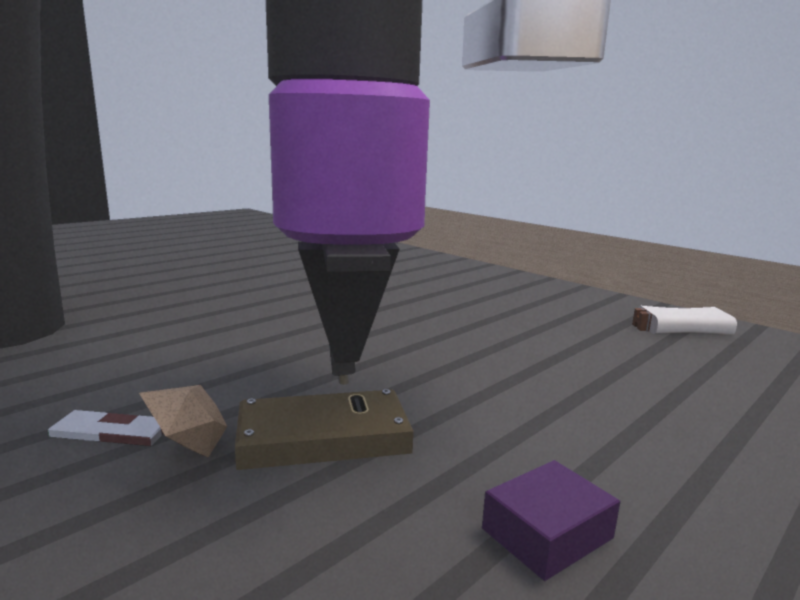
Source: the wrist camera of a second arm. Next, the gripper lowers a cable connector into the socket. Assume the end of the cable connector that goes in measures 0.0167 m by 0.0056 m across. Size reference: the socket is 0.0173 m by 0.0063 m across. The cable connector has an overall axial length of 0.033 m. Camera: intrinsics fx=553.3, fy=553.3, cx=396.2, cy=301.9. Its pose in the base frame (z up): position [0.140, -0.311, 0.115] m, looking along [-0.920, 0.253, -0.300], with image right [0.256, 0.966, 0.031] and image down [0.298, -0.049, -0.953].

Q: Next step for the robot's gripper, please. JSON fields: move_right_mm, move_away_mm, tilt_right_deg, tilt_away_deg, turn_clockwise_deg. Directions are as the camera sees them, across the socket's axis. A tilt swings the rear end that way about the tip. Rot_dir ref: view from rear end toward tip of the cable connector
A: {"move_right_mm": 6.9, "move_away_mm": -11.9, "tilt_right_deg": 5, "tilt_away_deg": 4, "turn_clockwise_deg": -3}
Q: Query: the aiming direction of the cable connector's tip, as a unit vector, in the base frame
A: [-0.06, 0.09, -0.99]
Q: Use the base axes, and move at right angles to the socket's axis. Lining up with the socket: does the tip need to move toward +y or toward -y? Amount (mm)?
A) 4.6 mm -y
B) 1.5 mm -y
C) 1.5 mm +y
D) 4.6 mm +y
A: D
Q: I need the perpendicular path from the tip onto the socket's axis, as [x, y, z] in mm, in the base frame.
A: [12.9, 4.6, 0.0]
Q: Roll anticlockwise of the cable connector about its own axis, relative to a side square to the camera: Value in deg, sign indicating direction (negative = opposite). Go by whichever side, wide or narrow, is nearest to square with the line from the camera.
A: 2
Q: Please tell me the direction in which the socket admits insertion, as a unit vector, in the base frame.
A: [0.00, 0.00, -1.00]
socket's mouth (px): (358, 403)
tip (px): (343, 376)
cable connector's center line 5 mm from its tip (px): (342, 367)
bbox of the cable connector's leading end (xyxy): [337, 367, 350, 385]
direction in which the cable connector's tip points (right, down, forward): [0.05, 0.92, 0.38]
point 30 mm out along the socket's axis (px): (358, 343)
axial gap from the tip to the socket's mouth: 8.4 mm
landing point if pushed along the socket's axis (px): (343, 392)
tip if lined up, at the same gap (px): (358, 387)
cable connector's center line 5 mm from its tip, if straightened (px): (343, 366)
